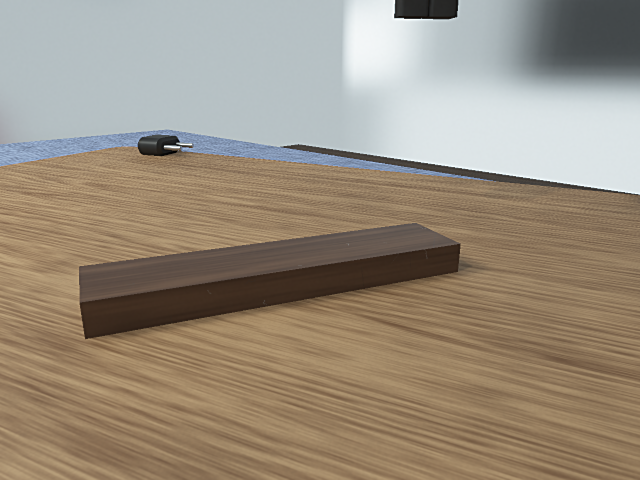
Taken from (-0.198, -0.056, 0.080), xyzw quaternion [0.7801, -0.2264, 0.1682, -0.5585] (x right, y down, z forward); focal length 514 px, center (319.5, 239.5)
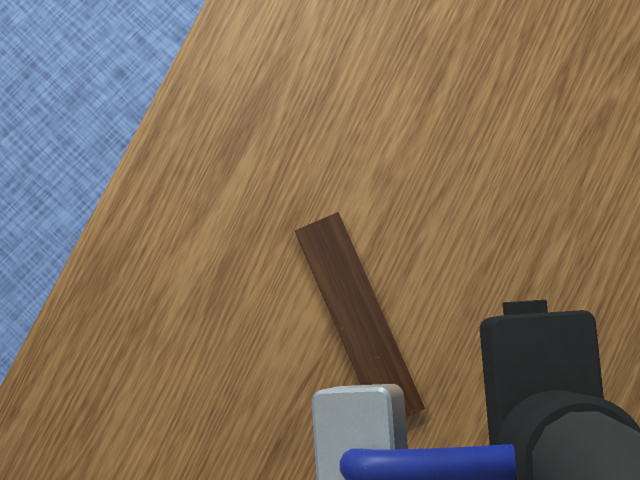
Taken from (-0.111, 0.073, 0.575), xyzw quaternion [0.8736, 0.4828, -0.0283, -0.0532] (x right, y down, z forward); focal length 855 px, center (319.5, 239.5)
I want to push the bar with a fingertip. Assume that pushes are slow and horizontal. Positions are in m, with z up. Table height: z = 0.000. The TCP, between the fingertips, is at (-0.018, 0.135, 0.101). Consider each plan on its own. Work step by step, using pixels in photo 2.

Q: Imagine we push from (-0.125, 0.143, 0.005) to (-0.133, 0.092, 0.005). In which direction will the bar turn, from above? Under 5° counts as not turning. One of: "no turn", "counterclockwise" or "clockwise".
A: Center of mass: (358, 318)
Path: (396, 270) to (325, 300)
Looking along the push, its line passes 0.020 m right of the center of mass.
Pushing on the right turns it counterclockwise.
Answer: counterclockwise

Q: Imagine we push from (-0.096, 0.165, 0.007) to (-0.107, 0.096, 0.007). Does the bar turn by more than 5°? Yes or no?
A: Center of mass: (358, 318)
Path: (447, 288) to (351, 330)
Looking along the push, its line passes 0.005 m left of the center of mass.
Pushing on the left turns it clockwise.
Answer: Yes
